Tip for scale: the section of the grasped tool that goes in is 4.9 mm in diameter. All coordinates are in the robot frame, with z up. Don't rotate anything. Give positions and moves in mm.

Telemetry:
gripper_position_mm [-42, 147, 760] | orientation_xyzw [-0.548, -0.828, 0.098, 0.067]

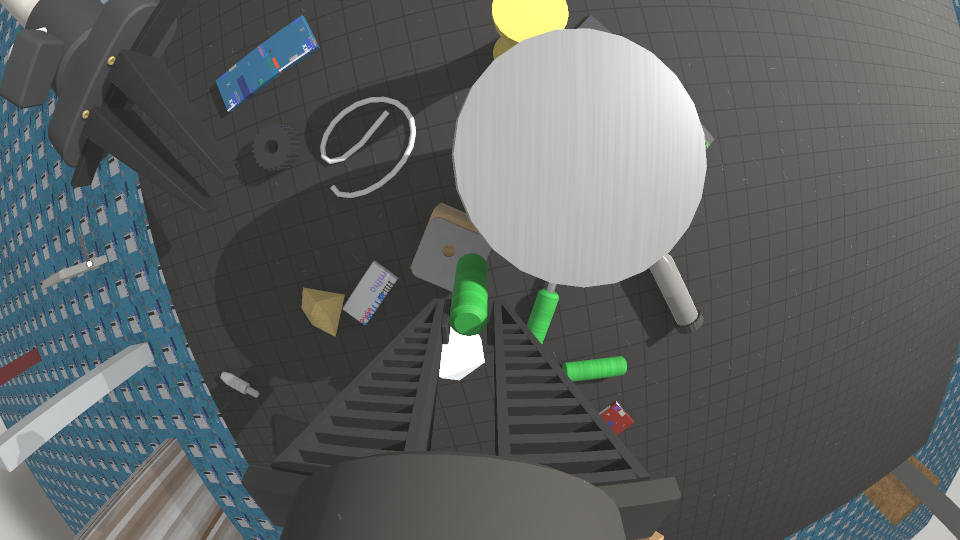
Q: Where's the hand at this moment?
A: [-42, 147, 760]
